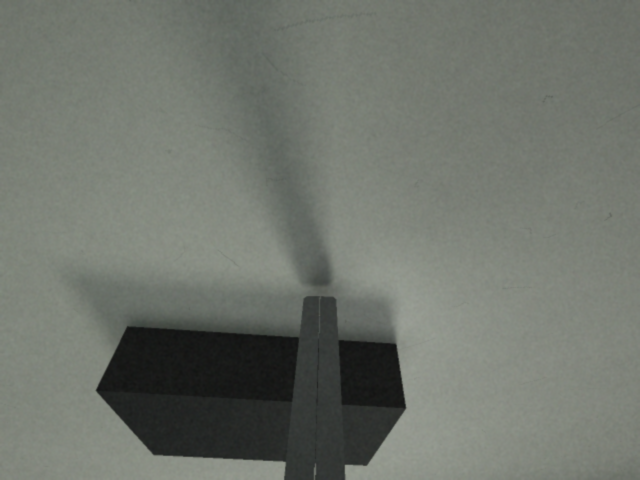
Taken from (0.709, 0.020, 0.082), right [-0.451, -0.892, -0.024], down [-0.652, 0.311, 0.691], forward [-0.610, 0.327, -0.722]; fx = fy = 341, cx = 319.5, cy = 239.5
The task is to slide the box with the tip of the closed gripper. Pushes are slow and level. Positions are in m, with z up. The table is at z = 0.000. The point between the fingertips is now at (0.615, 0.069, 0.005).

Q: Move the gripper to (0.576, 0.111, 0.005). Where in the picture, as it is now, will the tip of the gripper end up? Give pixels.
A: (278, 365)

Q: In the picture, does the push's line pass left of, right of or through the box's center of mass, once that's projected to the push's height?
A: Through it

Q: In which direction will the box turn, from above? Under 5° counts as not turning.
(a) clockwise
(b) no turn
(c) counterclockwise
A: b

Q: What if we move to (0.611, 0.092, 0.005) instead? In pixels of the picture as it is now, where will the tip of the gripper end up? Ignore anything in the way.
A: (274, 321)

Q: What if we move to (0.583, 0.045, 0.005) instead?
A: (407, 327)

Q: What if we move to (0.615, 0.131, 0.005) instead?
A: (194, 336)

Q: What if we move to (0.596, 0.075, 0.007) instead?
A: (328, 332)
